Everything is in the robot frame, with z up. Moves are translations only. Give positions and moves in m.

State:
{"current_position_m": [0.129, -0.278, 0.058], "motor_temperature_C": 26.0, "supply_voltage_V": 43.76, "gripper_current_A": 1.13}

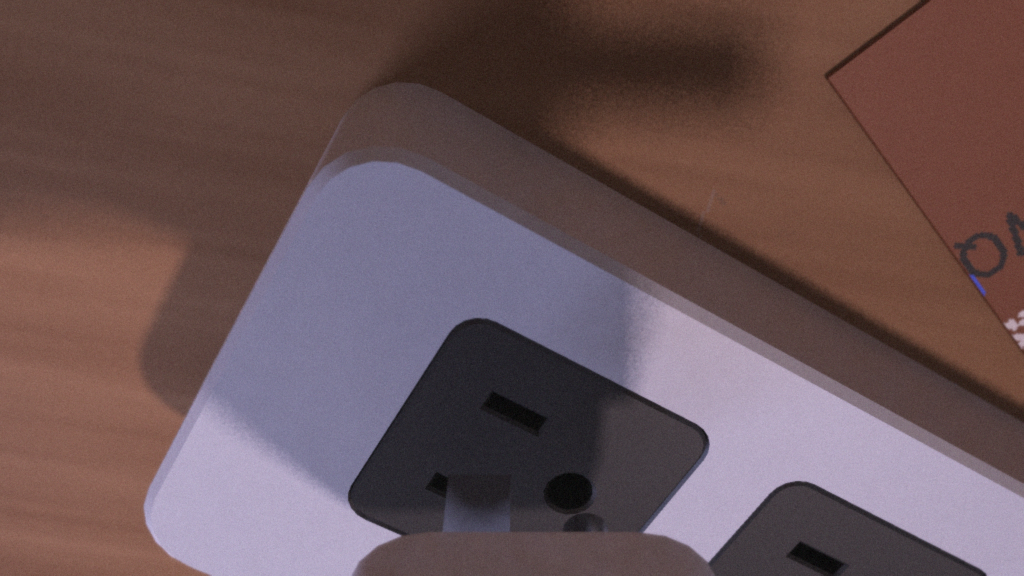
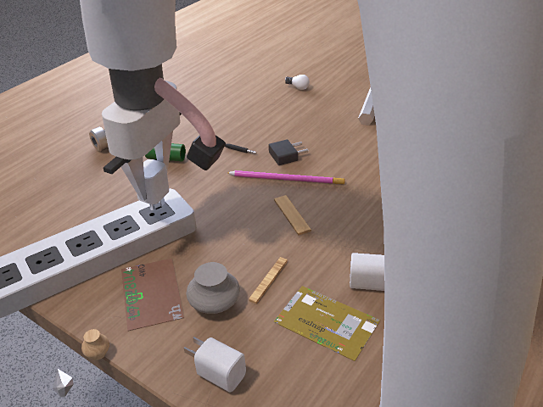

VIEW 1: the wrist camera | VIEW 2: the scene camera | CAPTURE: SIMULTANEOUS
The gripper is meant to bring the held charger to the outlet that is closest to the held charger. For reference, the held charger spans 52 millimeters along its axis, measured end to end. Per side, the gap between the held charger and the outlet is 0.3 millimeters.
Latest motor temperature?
26.0 C
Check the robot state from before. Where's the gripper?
[0.129, -0.278, 0.058]
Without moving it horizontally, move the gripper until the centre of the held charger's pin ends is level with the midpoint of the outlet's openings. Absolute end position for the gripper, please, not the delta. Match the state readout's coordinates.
[0.129, -0.278, 0.049]
